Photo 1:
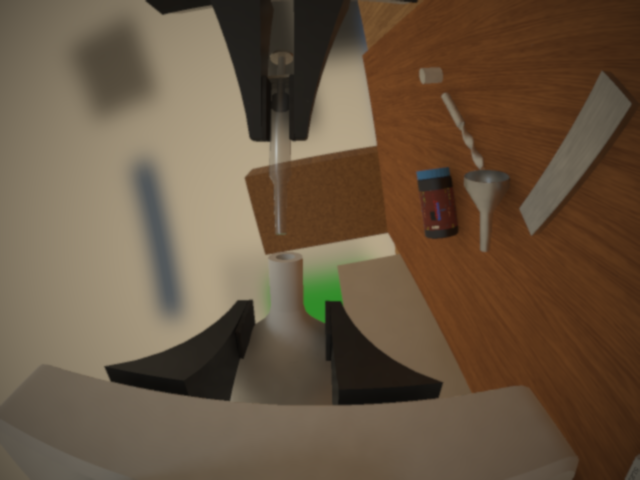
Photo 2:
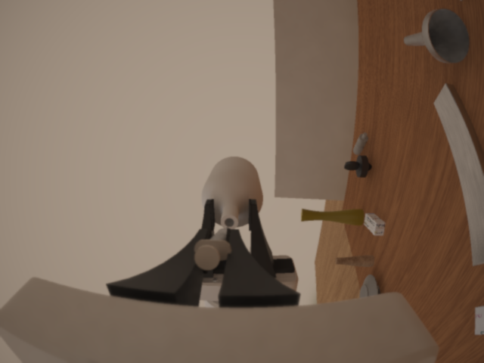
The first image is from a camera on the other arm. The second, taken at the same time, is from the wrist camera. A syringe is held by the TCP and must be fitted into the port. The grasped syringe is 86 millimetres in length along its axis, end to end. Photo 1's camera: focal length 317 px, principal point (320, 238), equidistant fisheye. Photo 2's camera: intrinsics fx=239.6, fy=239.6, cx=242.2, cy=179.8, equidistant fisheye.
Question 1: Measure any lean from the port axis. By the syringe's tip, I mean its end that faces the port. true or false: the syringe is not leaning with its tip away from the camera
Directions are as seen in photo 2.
false
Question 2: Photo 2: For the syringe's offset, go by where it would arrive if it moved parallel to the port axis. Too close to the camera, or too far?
Too far.
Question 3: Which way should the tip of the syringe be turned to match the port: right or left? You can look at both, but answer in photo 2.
Left
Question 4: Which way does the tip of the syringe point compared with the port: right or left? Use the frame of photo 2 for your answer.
Right
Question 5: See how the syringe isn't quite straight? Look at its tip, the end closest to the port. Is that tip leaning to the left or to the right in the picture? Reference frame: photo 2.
Right
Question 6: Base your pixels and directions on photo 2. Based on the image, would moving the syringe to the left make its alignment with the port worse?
Yes
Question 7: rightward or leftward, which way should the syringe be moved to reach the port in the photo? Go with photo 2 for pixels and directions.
rightward
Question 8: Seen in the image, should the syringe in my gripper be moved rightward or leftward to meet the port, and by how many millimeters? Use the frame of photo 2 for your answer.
Rightward, 1.1 mm
